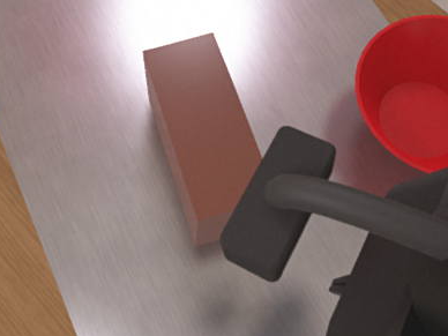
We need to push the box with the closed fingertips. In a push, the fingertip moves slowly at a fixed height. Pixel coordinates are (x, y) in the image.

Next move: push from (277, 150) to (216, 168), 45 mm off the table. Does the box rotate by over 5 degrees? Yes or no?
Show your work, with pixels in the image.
In the image, it goes mostly left.
The center of mass is at (204, 141).
The push's line passes below the center of mass.
Pushing left, below the center of mass, turns it clockwise.
Answer: Yes
